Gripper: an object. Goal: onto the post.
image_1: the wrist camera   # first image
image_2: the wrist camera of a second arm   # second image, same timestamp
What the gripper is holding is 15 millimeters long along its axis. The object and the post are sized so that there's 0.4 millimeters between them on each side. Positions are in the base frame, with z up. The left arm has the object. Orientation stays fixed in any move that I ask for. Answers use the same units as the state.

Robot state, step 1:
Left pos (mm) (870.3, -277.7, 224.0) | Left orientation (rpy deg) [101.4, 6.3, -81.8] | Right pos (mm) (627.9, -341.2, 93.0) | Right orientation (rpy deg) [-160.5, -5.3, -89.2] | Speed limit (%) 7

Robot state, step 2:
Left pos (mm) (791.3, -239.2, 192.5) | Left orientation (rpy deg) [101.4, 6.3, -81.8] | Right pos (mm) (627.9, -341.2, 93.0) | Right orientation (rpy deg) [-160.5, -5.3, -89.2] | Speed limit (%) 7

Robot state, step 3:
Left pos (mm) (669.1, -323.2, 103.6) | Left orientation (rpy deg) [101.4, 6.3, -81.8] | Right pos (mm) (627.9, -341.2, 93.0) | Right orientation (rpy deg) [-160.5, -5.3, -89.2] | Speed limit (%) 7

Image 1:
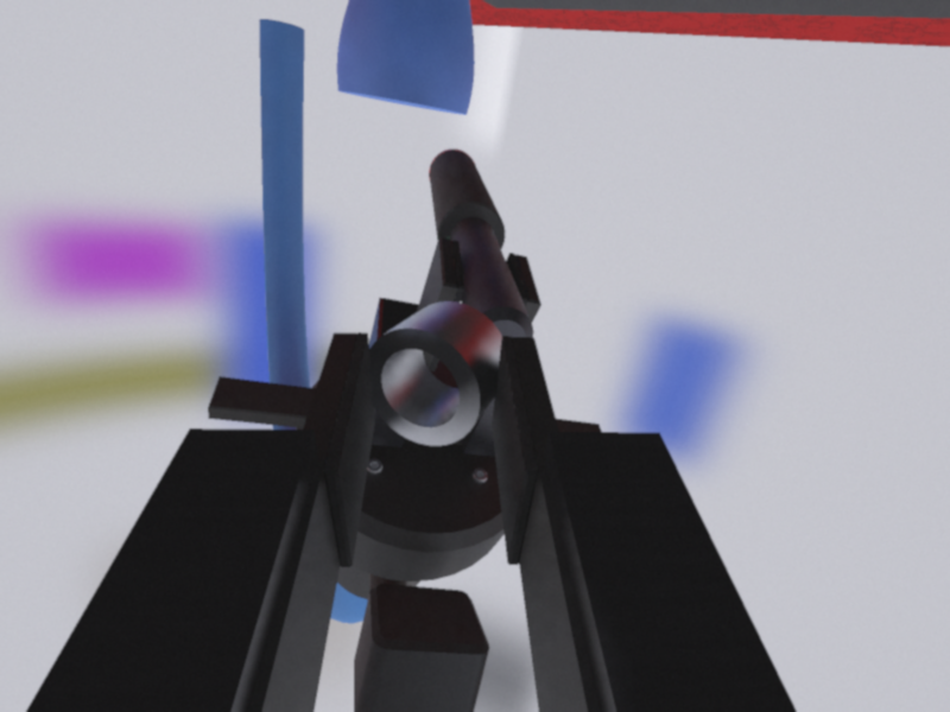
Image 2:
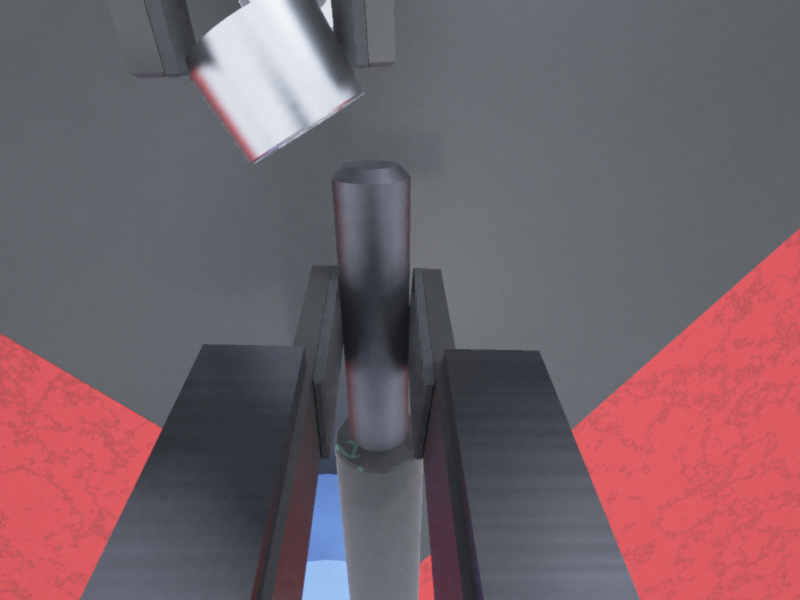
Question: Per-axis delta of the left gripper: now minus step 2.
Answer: (-122.2, -84.0, -88.9)
